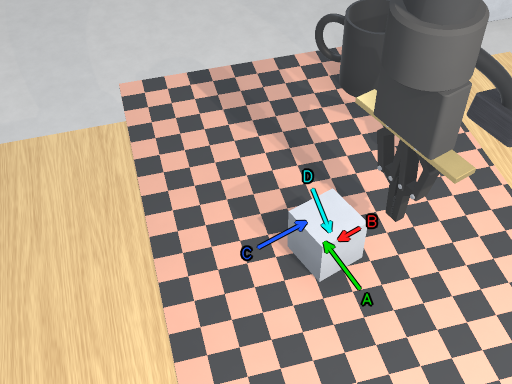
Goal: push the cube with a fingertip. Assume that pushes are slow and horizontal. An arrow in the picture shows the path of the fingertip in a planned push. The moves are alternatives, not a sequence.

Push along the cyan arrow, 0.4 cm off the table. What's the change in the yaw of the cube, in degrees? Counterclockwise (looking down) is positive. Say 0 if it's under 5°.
-38

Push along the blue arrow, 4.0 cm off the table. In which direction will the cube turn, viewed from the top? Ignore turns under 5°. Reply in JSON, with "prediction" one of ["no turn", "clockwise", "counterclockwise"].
{"prediction": "clockwise"}
